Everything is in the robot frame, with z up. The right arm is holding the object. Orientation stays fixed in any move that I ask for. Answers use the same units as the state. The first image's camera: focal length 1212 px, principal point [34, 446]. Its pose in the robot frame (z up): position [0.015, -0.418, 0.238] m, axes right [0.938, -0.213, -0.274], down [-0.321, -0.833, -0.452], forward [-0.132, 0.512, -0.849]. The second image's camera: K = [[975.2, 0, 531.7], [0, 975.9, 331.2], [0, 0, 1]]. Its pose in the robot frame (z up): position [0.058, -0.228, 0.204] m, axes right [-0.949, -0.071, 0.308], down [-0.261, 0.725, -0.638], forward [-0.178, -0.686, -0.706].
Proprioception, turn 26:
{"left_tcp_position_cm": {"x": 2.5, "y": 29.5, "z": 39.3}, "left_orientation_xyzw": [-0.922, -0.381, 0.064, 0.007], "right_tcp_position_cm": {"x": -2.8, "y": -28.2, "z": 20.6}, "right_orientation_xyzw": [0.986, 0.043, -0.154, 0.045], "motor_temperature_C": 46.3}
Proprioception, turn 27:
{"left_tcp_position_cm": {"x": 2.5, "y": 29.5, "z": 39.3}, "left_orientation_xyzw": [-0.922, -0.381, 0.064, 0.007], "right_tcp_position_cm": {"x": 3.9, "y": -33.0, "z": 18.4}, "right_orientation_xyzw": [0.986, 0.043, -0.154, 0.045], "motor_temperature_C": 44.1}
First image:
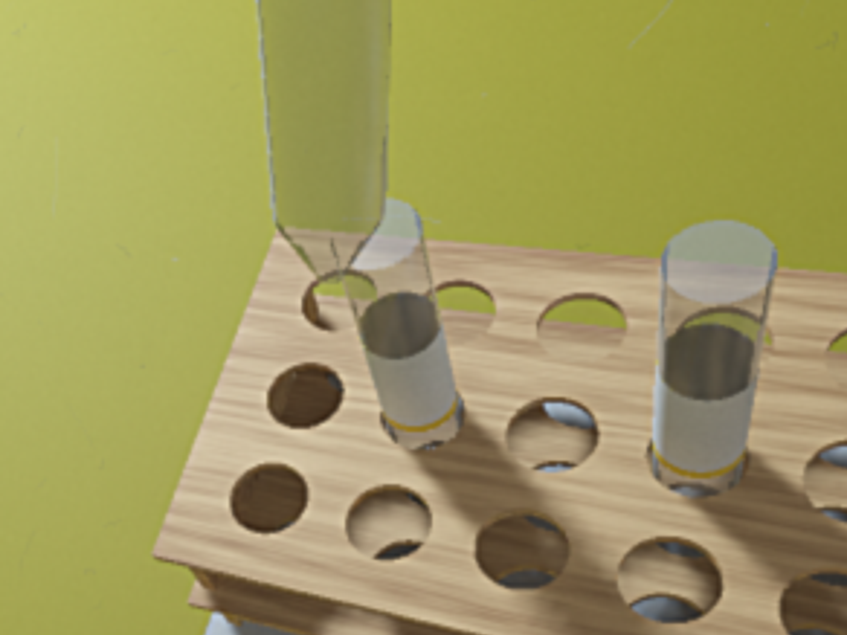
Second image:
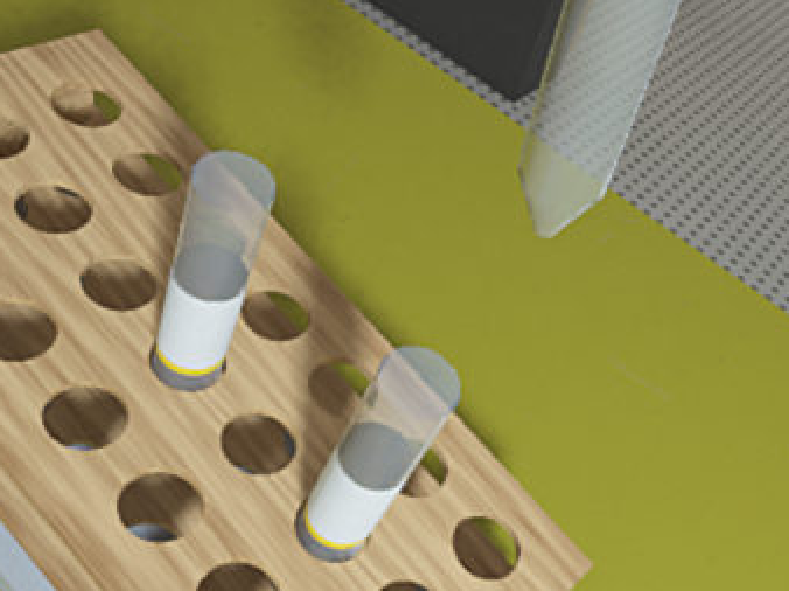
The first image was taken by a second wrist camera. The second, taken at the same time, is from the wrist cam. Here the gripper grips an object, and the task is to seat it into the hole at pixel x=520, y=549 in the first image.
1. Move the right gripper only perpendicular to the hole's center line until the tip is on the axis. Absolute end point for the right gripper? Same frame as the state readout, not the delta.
{"x": 5.3, "y": -34.1, "z": 18.6}
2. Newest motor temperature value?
44.1 C
